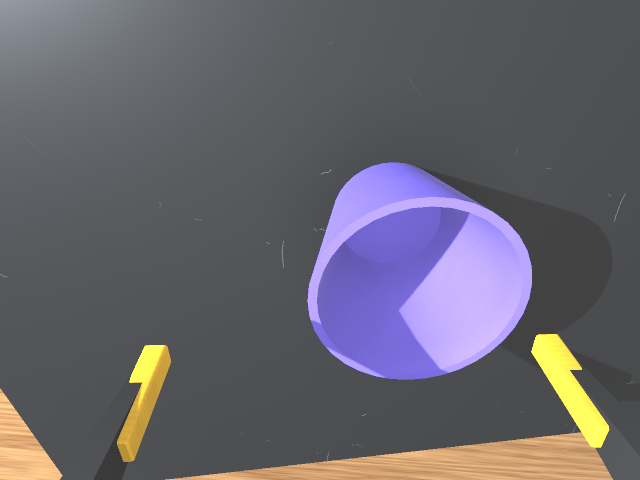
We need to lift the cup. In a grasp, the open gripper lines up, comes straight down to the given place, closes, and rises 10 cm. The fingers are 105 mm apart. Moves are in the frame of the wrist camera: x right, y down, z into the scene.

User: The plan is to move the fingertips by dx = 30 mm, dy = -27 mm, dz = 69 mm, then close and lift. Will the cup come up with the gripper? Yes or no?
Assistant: Yes
